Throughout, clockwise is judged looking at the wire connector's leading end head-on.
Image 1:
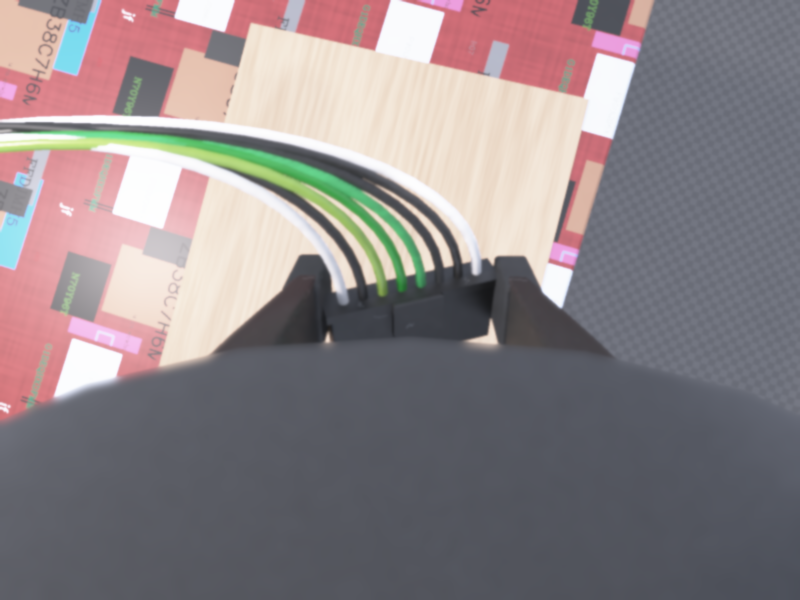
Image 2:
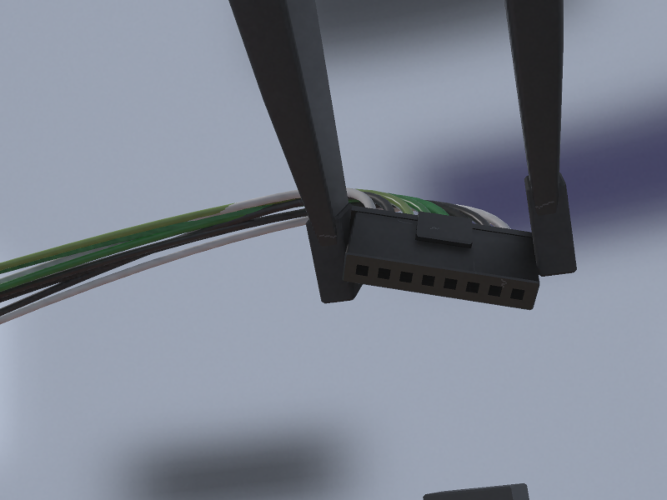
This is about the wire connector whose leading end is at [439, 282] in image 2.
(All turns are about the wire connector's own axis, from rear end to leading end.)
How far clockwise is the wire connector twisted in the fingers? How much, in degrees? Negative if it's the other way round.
19

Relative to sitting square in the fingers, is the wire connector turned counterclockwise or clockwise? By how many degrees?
19° clockwise
